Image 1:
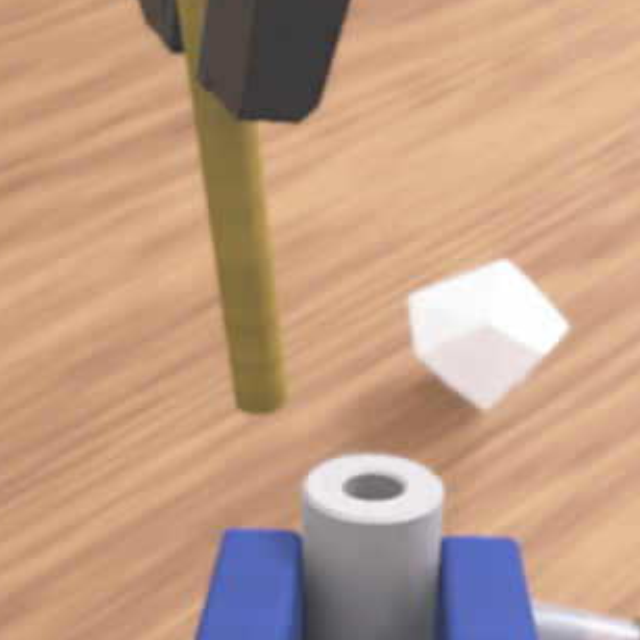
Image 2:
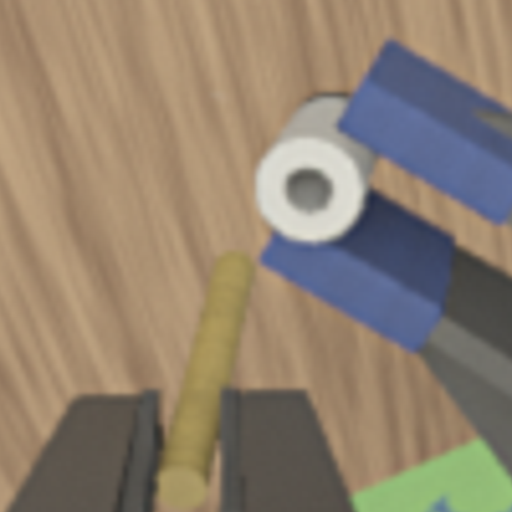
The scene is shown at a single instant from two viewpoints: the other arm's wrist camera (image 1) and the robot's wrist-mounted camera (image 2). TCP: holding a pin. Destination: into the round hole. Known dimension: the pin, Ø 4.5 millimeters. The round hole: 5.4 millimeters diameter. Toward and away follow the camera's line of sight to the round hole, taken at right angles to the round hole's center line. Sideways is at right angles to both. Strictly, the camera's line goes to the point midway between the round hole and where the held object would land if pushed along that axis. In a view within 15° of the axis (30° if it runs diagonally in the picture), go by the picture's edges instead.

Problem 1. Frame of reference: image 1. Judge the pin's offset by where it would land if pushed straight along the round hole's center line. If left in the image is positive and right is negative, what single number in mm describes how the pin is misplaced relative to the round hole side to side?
+9 mm

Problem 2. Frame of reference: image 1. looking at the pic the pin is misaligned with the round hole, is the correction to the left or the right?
to the right

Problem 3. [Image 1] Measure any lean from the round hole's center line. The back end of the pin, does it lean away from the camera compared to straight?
No

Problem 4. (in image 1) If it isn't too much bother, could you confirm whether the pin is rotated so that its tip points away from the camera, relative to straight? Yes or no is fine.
Yes

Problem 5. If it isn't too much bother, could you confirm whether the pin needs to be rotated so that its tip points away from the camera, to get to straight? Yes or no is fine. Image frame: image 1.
No

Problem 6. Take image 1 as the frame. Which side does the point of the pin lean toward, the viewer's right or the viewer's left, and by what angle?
The viewer's right, 4.9°

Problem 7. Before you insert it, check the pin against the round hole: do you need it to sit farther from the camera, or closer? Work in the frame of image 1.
Closer

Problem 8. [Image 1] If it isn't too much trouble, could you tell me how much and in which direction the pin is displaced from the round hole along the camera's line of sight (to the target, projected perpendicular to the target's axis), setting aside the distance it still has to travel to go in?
3 mm away from the camera

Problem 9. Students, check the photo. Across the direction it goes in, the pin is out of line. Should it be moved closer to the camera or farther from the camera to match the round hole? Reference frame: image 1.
Closer
